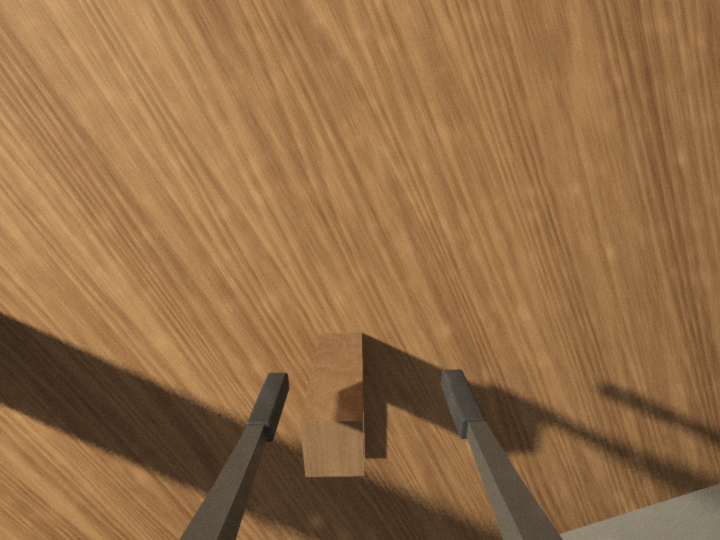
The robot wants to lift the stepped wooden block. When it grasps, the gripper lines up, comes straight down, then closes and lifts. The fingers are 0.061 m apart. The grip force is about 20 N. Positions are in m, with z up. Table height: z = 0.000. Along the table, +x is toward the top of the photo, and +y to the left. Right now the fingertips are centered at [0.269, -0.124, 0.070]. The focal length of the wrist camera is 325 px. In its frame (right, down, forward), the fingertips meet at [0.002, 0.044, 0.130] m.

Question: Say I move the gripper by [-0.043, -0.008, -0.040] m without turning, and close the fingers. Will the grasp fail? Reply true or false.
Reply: true

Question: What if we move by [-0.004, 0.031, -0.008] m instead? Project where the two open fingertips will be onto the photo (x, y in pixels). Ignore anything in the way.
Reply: [221, 375] and [363, 373]

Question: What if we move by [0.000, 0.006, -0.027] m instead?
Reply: [288, 344] and [415, 342]

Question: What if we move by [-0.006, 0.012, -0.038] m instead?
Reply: [282, 344] and [400, 341]

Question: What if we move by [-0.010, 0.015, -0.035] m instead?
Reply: [274, 352] and [393, 350]

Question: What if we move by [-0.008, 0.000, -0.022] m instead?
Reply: [299, 365] and [428, 363]

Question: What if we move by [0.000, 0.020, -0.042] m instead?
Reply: [268, 329] and [384, 327]

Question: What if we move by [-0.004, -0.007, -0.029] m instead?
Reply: [315, 350] and [440, 347]

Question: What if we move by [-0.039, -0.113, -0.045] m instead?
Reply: [508, 387] and [615, 385]
